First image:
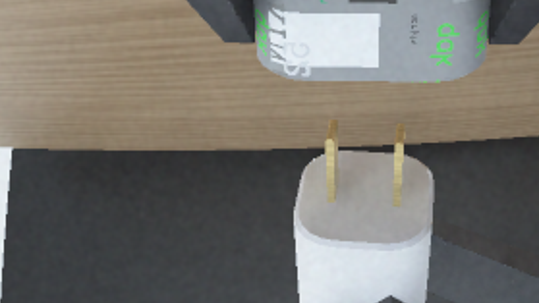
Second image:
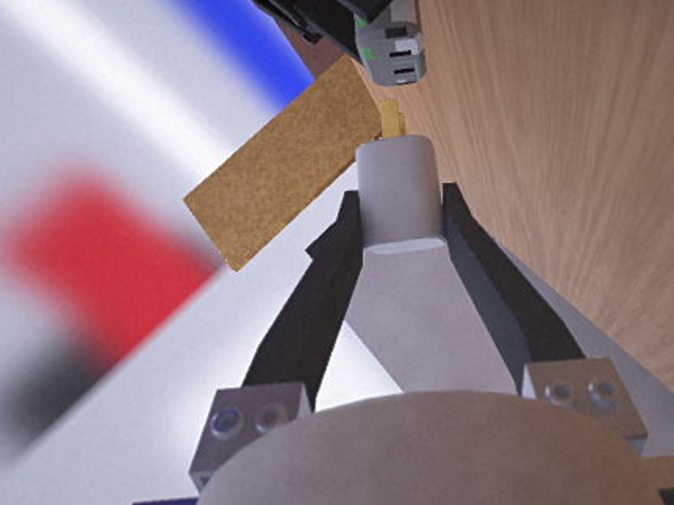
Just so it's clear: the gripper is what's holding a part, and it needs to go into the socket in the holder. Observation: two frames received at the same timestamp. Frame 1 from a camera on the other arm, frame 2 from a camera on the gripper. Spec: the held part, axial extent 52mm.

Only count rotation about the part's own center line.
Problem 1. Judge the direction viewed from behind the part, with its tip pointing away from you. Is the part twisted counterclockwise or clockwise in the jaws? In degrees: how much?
10 deg counterclockwise
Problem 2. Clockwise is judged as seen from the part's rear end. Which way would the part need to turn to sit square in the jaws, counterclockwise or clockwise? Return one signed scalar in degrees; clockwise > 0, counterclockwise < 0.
+10
